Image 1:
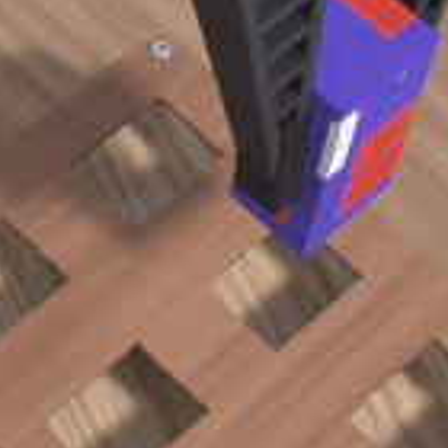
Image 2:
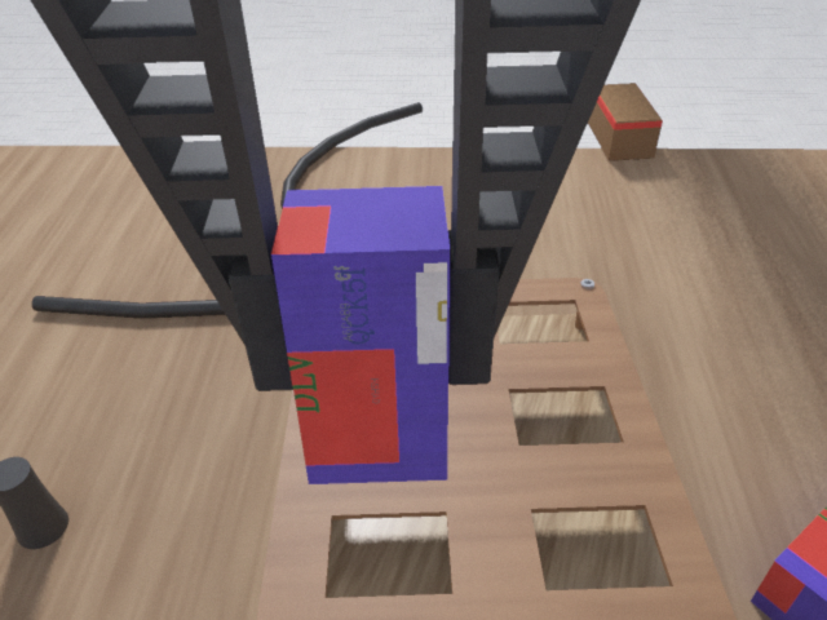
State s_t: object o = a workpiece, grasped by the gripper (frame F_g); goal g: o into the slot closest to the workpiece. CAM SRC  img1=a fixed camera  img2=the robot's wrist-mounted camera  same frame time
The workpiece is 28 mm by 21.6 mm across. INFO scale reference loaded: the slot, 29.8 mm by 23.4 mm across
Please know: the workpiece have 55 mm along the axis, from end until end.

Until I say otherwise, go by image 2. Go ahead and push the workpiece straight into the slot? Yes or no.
Yes. It's lined up and straight, so slide it straight in.
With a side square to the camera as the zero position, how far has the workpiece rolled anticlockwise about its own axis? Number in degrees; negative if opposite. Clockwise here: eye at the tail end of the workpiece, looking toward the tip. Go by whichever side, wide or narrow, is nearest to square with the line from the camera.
-3.7
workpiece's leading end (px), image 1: (309, 189)
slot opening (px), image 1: (284, 281)
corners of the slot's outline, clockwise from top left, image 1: (203, 285), (291, 212), (363, 276), (276, 352)
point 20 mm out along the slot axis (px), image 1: (296, 237)
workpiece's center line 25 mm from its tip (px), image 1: (327, 125)
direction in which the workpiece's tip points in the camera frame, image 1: [-0.06, 0.51, 0.86]
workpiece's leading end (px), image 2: (378, 442)
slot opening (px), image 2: (388, 552)
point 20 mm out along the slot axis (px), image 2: (385, 500)
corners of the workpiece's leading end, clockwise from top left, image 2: (317, 409), (441, 405), (447, 480), (308, 484)
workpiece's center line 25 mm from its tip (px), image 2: (372, 352)
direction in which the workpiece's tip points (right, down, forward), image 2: [0.02, 0.80, 0.60]
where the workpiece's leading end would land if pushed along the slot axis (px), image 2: (386, 553)
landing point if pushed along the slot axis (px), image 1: (284, 278)
